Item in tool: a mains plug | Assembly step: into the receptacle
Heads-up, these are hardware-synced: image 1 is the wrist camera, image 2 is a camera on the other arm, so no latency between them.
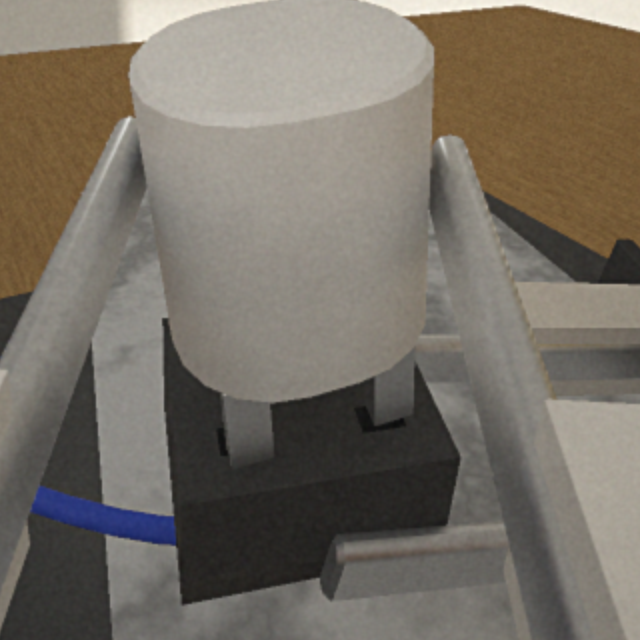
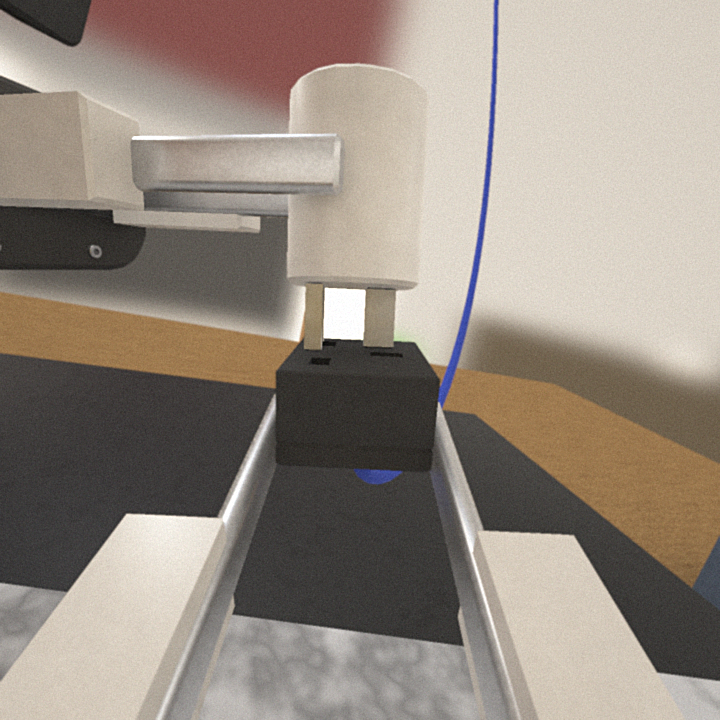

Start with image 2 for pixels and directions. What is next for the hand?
Tilt the mains plug's tail end 6° towards the camera, pivoting on its tip. Roll it 4° clockwise, as seen from its tail end. Shift the mains plug 2.5 mm right. Then guide it straight in.
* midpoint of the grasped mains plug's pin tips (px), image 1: (302, 383)
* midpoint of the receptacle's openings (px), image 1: (298, 379)
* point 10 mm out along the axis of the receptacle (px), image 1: (302, 333)
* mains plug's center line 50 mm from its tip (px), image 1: (285, 116)
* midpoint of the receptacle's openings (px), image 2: (359, 353)
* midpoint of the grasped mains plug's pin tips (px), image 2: (350, 346)
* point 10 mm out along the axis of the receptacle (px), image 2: (360, 316)
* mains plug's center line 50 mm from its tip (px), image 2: (357, 152)
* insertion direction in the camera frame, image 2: [-0.05, 0.97, 0.24]
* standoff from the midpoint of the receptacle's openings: 1.7 mm
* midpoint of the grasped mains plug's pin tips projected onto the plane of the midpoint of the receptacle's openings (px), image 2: (350, 352)
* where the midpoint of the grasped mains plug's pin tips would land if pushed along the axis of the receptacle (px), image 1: (302, 391)
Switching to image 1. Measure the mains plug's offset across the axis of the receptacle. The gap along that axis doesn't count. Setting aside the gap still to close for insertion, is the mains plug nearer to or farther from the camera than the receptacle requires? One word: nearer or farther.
nearer
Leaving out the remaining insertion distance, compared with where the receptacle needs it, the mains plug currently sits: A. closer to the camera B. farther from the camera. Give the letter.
A
